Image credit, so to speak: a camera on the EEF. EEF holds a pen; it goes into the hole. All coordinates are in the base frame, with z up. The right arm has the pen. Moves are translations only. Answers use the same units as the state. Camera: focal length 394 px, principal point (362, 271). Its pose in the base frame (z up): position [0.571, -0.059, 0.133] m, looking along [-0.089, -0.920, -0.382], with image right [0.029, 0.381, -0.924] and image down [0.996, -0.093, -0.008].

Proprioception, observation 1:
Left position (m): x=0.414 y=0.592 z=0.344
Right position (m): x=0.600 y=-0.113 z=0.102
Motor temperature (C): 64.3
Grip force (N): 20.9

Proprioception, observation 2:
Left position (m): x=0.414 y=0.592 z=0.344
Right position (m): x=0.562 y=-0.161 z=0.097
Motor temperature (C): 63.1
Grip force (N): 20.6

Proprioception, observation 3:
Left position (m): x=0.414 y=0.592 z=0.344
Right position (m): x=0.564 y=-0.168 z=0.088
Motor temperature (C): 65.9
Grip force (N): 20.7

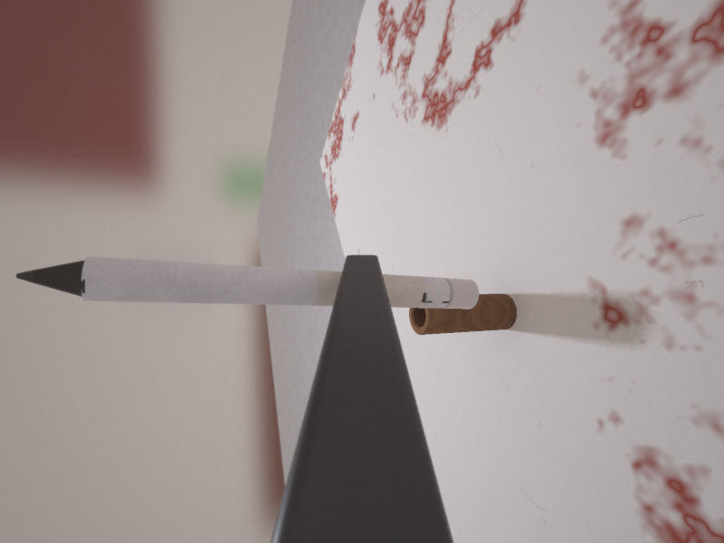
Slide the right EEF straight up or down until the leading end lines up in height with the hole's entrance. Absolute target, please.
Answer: x=0.564 y=-0.168 z=0.086
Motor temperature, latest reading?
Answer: 65.9 C
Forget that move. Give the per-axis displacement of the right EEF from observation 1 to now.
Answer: x=-0.036 y=-0.055 z=-0.014
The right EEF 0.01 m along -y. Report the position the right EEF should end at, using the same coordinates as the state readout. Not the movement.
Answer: x=0.564 y=-0.178 z=0.088
